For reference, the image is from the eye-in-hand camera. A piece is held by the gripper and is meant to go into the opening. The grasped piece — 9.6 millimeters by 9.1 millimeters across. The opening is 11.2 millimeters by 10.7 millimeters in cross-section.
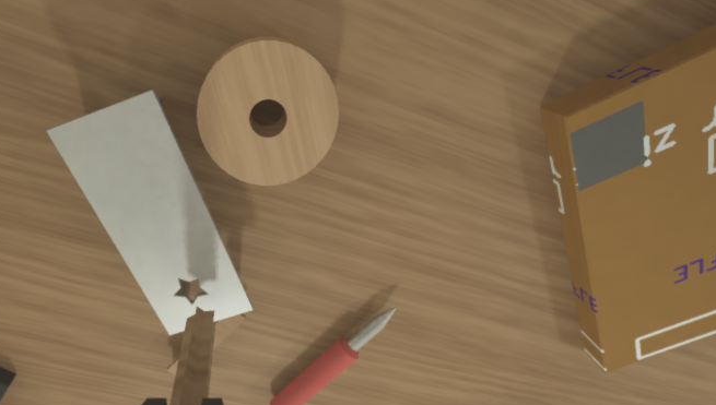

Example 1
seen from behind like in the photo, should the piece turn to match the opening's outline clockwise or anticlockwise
anticlockwise
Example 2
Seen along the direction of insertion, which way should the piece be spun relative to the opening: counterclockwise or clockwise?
It should be spun counterclockwise.
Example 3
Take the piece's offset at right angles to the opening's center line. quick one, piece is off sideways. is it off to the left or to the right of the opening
to the right
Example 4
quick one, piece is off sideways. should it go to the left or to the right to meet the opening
to the left
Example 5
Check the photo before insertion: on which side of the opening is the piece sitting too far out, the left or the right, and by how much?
The right, 5.3 mm
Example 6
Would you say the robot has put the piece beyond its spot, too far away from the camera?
Yes
